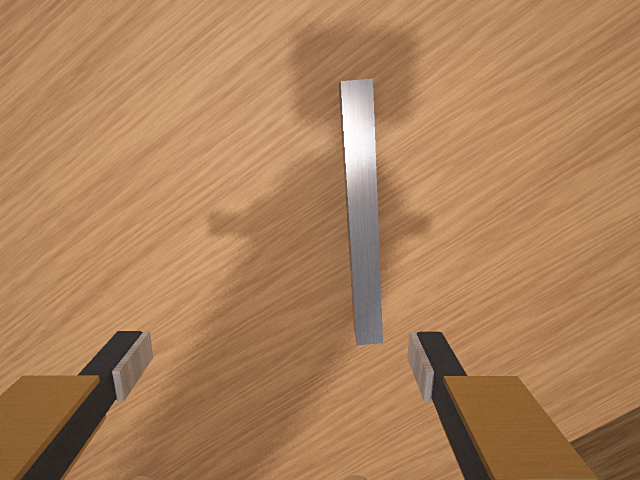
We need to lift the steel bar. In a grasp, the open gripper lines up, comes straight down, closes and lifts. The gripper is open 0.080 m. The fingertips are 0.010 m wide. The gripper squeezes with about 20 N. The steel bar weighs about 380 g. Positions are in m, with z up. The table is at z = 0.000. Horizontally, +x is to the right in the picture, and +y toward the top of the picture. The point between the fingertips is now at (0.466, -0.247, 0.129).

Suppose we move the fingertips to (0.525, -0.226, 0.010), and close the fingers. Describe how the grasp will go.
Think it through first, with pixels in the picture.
Open fingertips: (328, 200) and (465, 201)
Their height above the table: 0.010 m
Way in: clear.
The fingers overlap it by 0.009 m from their tips.
Width at the pads: 0.017 m
Once gripped, the pads press on it about 5° from head-on.
Weight: about 380 g
Center of mass: (362, 221), 0.012 m horizontally from the middle of where it's gripped
The pads can hold that.
Answer: It's held firmly, and lifts cleanly.

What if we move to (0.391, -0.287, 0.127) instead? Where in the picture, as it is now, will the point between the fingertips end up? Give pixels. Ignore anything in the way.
(66, 444)

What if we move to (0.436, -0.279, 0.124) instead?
(199, 418)
